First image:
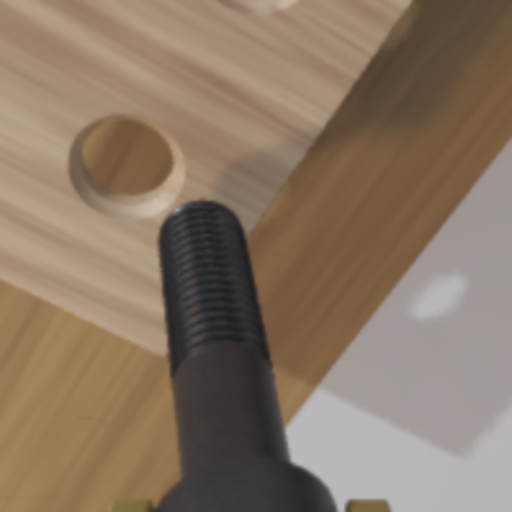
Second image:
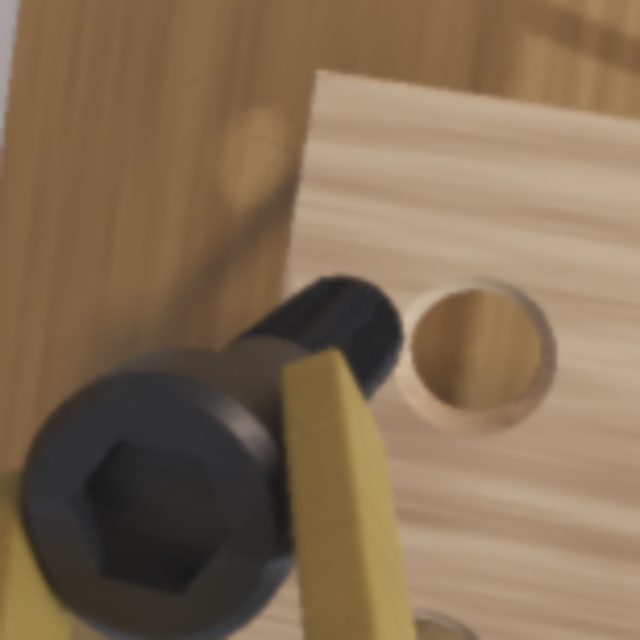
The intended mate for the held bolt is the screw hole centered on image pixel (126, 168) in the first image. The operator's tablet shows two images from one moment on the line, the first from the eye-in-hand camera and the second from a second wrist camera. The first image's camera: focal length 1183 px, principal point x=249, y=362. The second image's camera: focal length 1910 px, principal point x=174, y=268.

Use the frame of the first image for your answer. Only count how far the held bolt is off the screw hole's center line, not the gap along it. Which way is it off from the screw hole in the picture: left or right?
Right
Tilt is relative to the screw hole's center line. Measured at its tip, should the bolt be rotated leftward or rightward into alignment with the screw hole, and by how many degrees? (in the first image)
Rightward, 6.4°
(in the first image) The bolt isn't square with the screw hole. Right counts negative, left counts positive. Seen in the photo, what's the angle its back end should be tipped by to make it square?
6.4°
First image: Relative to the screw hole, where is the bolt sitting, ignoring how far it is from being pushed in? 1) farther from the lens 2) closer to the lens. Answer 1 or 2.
1
